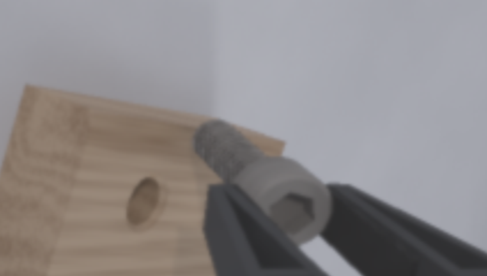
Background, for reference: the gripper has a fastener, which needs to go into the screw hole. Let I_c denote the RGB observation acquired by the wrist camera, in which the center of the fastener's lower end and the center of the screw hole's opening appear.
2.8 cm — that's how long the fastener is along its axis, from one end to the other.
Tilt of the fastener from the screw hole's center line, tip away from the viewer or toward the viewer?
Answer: away
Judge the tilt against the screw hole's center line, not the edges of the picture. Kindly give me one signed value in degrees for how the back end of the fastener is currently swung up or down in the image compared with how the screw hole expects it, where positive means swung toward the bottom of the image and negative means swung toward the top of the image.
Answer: +14°
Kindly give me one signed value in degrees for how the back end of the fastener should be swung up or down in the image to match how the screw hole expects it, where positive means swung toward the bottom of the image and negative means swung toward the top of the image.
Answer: -14°
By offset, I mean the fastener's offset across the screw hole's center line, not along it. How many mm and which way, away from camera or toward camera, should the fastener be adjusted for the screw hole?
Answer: 5.8 mm toward the camera.
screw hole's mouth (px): (147, 203)
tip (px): (213, 139)
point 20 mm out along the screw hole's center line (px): (253, 253)
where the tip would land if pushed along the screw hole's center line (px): (197, 133)
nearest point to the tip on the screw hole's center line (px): (163, 210)
